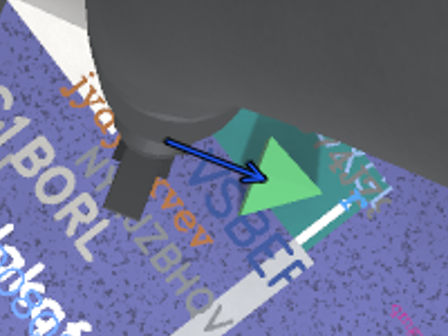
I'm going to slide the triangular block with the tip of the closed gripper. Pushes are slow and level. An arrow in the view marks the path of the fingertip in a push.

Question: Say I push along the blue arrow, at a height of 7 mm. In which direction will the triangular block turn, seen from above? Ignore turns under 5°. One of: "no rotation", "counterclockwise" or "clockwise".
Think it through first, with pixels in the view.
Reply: The push goes from [167, 141] to [262, 178].
In the view, it goes mostly right.
The center of mass is at [275, 182].
The push's line passes through the center of mass.
Pushing right, through the center of mass, slides it with almost no turn.
Answer: no rotation
